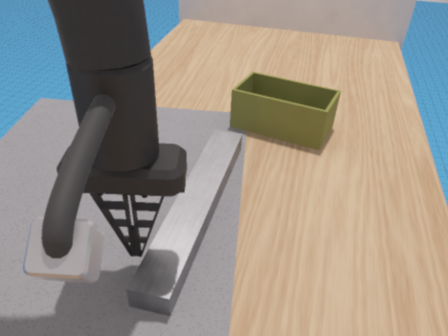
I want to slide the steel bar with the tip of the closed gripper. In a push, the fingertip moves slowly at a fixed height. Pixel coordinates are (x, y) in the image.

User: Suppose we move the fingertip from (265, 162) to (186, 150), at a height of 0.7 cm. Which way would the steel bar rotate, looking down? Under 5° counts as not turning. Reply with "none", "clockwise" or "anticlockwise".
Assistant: anticlockwise

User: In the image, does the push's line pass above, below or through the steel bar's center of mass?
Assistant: Above it

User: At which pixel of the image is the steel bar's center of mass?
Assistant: (197, 202)

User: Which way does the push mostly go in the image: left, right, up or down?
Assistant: left
